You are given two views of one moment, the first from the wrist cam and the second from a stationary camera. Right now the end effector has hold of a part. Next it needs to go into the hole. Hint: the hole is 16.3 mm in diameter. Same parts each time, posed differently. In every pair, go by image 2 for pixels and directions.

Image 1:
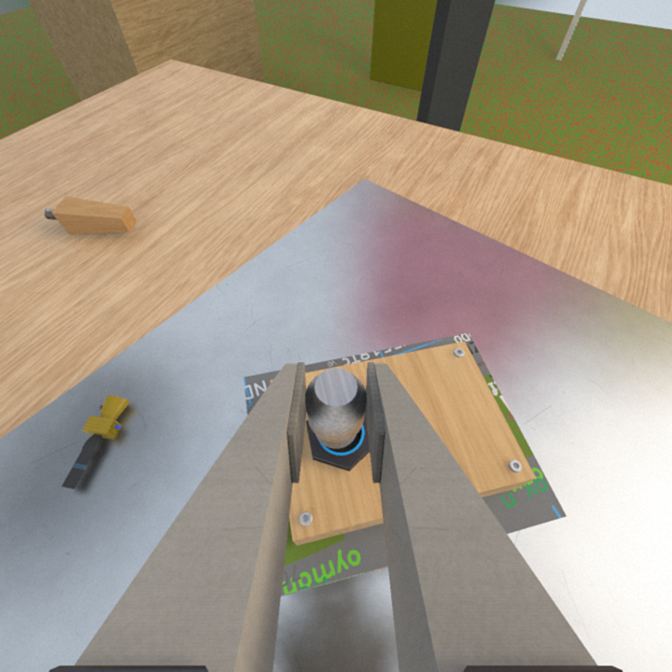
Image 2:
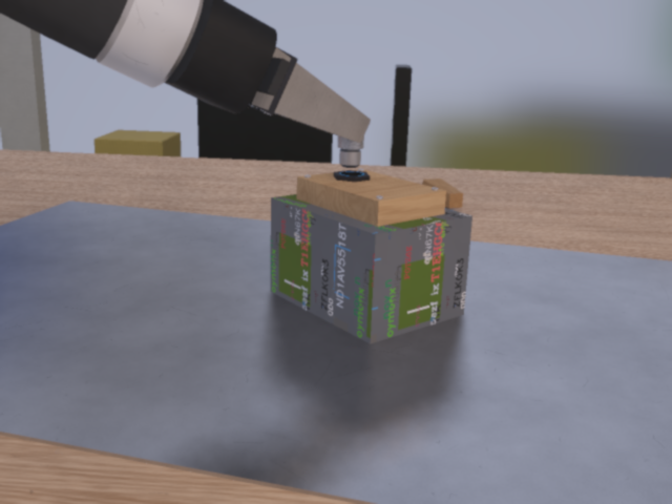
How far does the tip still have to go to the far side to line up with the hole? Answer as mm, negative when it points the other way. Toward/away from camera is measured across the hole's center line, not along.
-1.2
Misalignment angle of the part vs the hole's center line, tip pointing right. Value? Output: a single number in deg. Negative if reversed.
0
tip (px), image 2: (349, 166)
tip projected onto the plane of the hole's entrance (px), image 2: (349, 173)

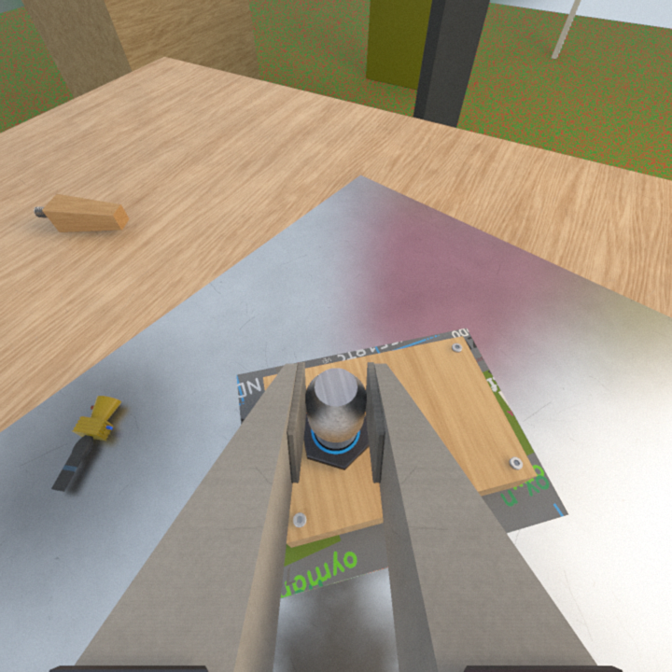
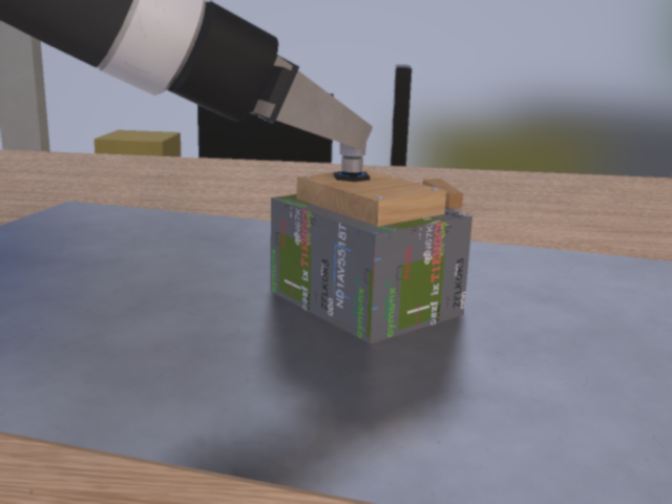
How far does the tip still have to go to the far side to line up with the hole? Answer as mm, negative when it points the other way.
0.1
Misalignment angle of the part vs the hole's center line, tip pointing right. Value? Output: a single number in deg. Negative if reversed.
0
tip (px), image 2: (351, 173)
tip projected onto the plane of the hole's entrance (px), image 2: (351, 173)

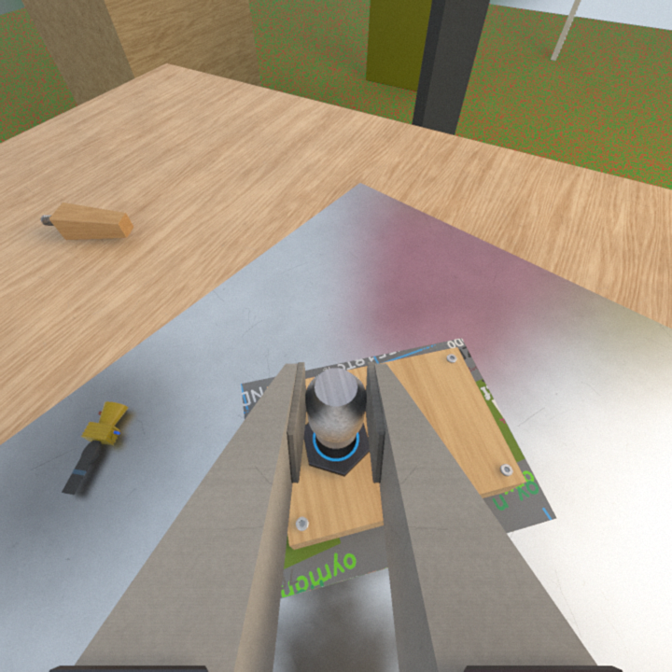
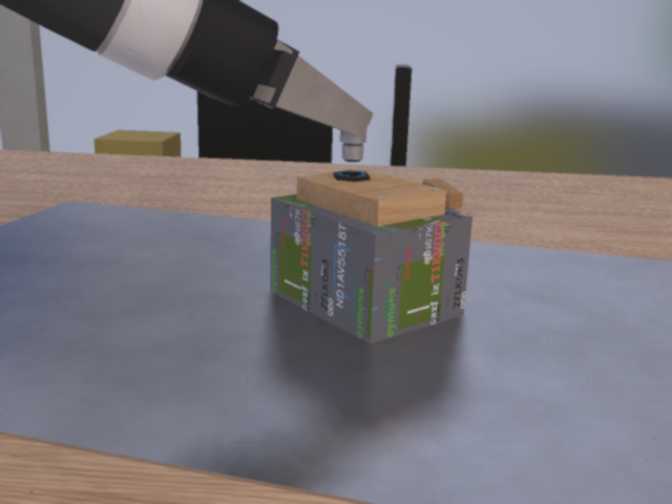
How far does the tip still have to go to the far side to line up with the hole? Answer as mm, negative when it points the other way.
0.0
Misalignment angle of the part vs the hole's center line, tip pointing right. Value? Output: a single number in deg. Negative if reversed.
0
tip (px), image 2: (352, 161)
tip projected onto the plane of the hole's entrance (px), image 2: (351, 173)

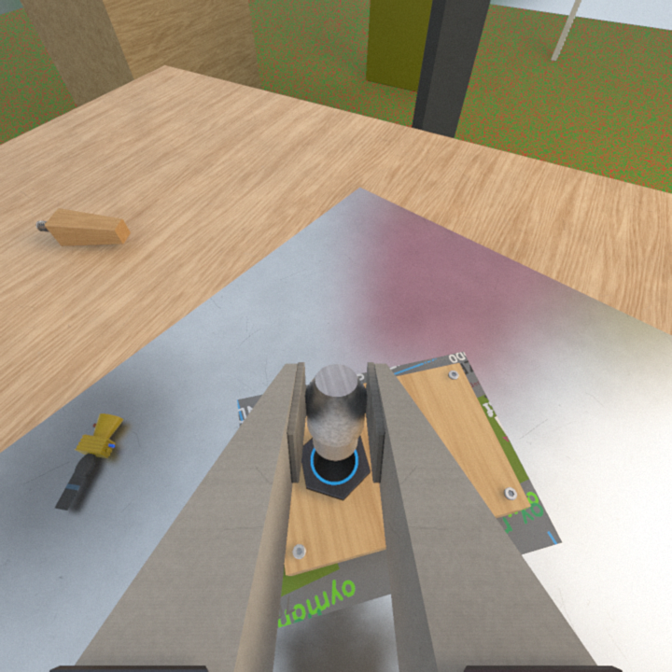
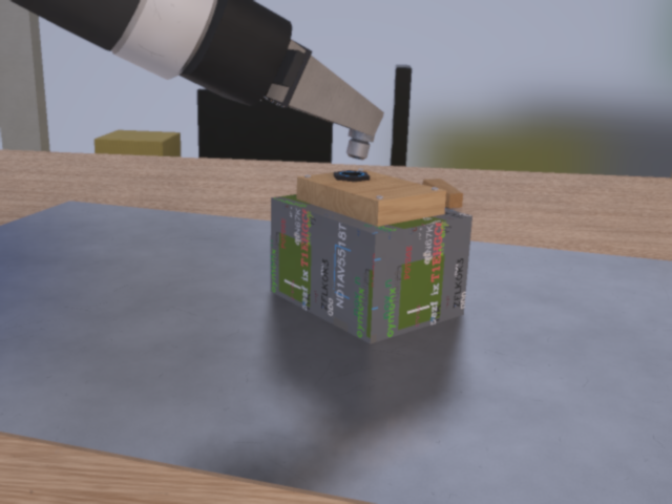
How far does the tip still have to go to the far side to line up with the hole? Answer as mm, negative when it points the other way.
-0.9
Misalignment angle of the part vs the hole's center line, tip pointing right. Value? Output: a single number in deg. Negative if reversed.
-11
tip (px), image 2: (355, 158)
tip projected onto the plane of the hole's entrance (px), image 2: (355, 173)

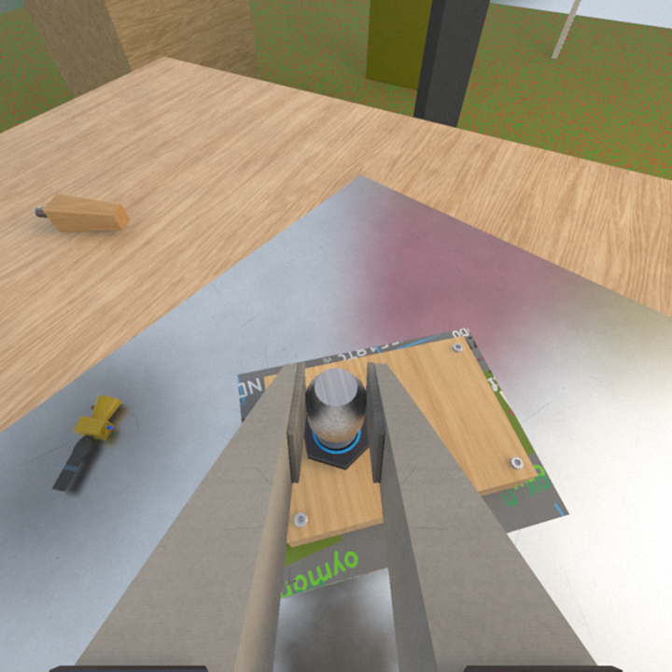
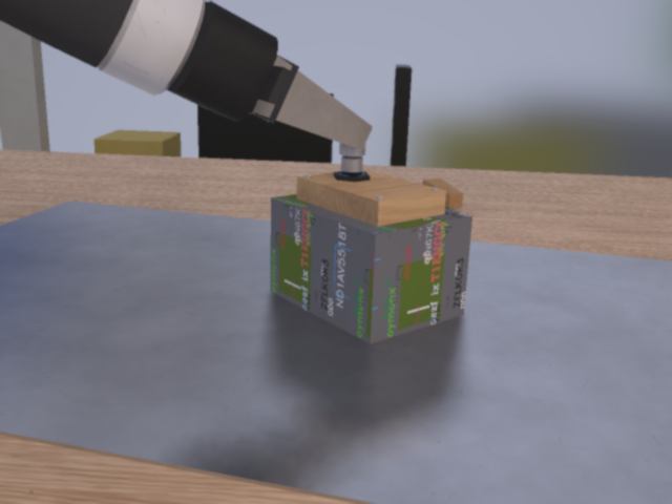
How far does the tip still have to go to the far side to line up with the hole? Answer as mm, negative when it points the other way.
-0.1
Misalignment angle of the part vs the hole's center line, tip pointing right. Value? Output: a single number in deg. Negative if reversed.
0
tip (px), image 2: (351, 173)
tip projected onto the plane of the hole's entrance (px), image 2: (351, 173)

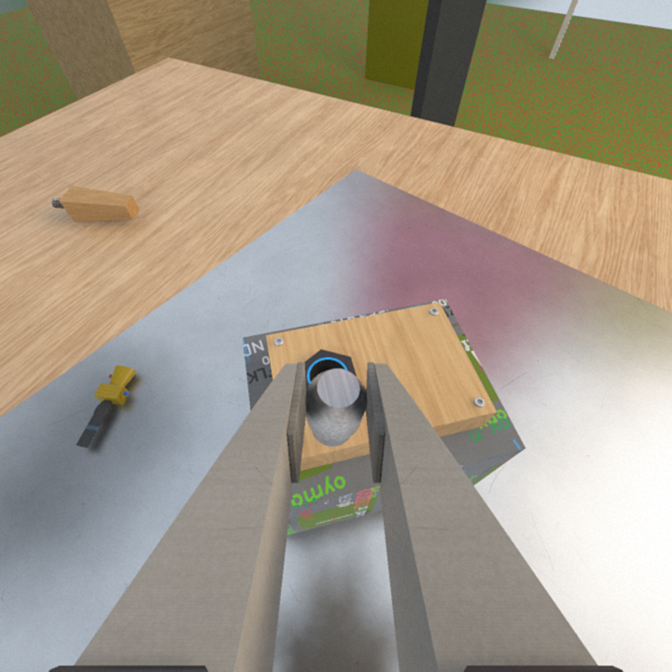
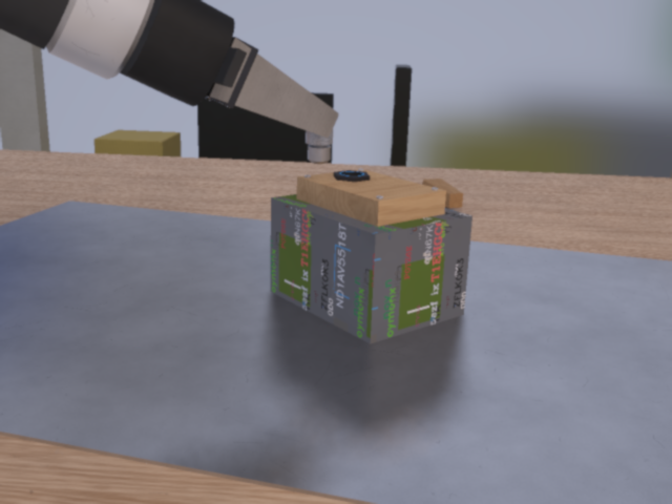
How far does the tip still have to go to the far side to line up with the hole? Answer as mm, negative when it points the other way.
13.4
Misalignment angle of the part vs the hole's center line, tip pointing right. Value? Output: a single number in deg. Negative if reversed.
0
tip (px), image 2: (318, 162)
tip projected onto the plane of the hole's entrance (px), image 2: (318, 176)
